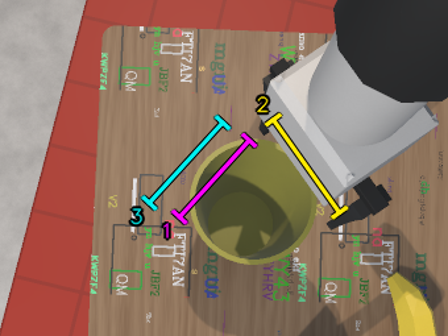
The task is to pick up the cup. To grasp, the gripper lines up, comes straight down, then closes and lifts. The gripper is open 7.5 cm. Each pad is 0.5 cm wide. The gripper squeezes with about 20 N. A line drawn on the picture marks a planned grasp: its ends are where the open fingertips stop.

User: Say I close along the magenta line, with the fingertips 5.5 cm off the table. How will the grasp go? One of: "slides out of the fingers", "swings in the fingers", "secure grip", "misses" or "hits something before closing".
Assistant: slides out of the fingers
